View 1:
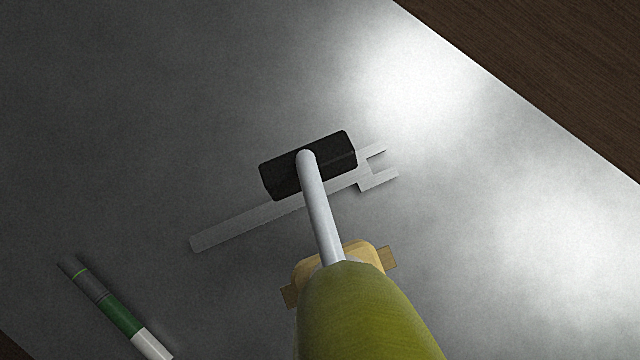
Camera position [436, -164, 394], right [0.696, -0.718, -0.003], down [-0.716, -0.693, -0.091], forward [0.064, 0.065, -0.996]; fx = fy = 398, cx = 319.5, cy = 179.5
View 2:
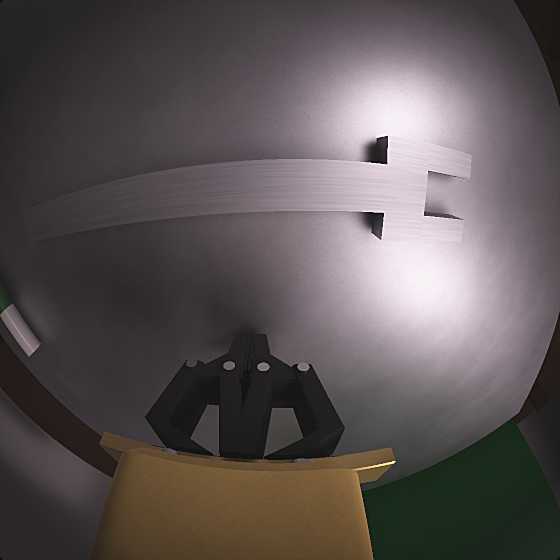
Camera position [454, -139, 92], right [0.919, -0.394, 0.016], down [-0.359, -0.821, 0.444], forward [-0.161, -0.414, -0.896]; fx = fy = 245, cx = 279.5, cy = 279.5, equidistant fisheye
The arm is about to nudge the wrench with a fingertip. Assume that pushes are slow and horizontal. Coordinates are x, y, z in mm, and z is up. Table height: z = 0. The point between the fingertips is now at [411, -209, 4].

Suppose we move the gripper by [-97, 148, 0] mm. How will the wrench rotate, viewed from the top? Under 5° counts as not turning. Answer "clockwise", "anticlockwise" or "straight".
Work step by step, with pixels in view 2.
The push goes from [252, 349] to [4, 189].
In view 2, it goes mostly left.
The center of mass is at [228, 186].
The push's line passes below the center of mass.
Pushing left, below the center of mass, turns it clockwise.
Answer: clockwise
